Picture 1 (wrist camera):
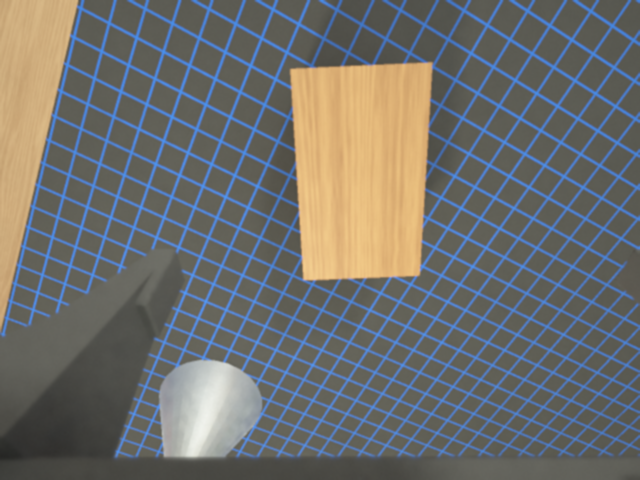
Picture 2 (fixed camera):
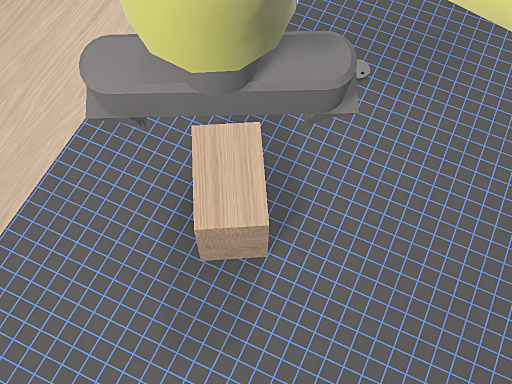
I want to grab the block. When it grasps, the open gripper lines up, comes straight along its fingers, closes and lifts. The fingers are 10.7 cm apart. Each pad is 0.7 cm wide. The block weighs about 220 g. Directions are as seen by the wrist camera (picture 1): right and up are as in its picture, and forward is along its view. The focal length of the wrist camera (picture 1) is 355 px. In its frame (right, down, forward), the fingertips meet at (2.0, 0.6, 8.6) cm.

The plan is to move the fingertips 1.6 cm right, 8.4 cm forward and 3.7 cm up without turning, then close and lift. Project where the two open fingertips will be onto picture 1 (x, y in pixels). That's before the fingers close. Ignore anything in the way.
(282, 176) and (505, 176)

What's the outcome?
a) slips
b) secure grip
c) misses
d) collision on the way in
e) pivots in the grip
b

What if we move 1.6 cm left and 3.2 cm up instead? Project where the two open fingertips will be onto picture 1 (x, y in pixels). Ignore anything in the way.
(116, 130) and (558, 131)

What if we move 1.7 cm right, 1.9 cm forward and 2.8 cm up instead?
(265, 165) and (625, 166)

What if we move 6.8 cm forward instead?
(242, 254) and (489, 254)
